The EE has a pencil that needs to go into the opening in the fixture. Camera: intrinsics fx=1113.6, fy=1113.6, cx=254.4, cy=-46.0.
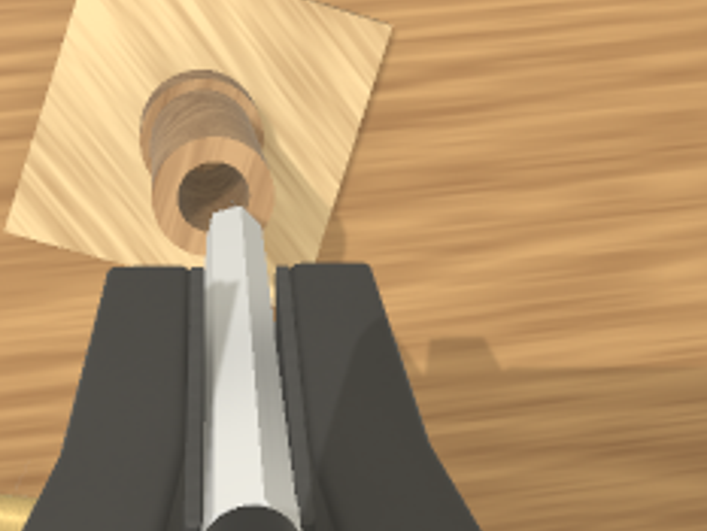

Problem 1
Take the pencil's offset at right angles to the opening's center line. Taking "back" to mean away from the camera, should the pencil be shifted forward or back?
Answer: forward
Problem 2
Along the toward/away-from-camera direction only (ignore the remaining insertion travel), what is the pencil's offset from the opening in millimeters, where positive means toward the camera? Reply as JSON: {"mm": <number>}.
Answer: {"mm": -1.8}
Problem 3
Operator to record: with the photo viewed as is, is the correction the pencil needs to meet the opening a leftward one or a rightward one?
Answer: Leftward
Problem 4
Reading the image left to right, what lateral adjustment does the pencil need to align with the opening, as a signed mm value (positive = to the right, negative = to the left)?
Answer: -2.5 mm
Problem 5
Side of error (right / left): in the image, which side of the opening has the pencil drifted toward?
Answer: Right
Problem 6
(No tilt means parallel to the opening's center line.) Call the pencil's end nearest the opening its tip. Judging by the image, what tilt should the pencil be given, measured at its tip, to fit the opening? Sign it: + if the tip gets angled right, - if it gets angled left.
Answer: -3°
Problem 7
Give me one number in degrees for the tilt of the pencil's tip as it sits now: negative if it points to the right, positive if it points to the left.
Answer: -3°
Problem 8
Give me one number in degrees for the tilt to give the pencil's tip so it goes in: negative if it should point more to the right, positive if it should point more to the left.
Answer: +3°
